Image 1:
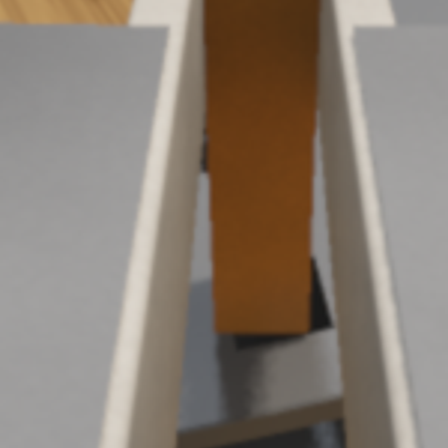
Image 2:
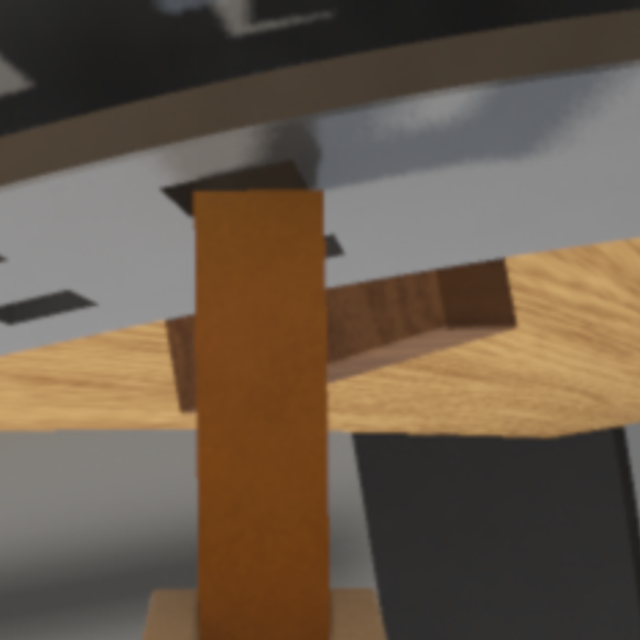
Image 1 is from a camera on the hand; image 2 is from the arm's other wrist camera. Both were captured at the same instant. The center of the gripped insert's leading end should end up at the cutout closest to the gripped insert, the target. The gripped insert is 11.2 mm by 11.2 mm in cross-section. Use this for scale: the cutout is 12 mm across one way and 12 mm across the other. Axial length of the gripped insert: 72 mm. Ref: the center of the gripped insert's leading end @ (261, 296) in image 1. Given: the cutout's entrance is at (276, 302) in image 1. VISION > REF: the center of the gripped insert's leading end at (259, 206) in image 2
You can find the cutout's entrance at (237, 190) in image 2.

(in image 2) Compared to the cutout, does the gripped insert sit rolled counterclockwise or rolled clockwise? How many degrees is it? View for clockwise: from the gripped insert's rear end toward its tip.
Clockwise, 10°
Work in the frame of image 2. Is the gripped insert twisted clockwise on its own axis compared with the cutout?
Yes
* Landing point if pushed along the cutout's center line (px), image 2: (255, 185)
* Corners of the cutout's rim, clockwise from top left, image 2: (158, 188), (292, 159), (311, 192), (189, 217)
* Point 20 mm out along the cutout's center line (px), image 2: (275, 400)
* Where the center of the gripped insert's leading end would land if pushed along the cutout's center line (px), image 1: (263, 306)
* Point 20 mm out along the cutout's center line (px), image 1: (250, 196)
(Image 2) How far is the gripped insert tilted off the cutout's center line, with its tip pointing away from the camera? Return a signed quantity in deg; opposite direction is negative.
-1
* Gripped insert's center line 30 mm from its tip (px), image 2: (263, 533)
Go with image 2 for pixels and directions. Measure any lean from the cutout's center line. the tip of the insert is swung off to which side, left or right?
right
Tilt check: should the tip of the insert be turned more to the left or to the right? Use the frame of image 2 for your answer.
left
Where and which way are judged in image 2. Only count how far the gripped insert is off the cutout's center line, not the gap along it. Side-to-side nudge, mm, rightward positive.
-1.6 mm
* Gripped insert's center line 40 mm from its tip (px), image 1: (261, 50)
